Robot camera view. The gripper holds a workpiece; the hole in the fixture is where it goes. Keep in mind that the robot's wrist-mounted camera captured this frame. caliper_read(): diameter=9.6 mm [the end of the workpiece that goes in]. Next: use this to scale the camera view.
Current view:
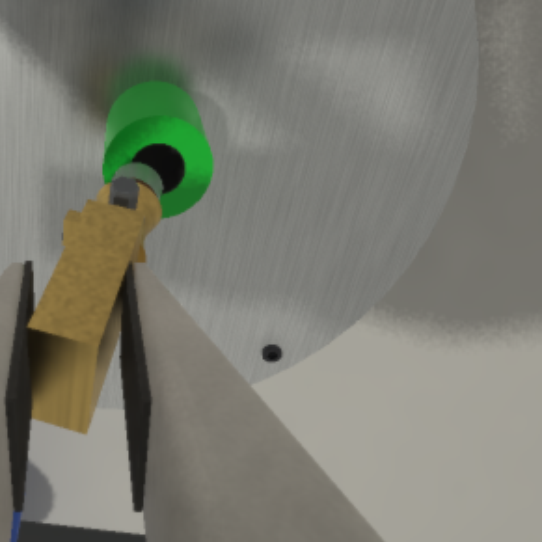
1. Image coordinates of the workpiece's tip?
[138, 183]
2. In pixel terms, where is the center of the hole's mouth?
[157, 169]
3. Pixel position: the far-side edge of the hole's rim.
[158, 193]
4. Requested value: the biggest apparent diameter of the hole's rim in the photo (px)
53 px
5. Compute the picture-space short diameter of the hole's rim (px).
49 px
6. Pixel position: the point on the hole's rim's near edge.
[155, 144]
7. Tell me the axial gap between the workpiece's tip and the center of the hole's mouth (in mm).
1.8 mm
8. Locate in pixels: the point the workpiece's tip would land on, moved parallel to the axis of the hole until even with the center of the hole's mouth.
[137, 179]
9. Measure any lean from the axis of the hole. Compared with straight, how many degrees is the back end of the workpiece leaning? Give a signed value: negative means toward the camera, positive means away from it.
+11°
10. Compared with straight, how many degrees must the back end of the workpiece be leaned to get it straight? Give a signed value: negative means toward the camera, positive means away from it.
-11°
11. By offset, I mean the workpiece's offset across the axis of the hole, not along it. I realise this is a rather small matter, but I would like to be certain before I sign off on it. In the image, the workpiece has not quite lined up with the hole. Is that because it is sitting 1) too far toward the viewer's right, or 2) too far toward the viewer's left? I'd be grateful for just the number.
2
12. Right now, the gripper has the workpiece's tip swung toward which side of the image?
Right
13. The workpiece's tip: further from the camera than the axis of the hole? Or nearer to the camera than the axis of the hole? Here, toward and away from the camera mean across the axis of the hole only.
Further
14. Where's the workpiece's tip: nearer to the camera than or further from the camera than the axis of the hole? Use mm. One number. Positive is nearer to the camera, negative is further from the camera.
-1.7
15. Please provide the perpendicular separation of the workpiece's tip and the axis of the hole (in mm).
4.1 mm
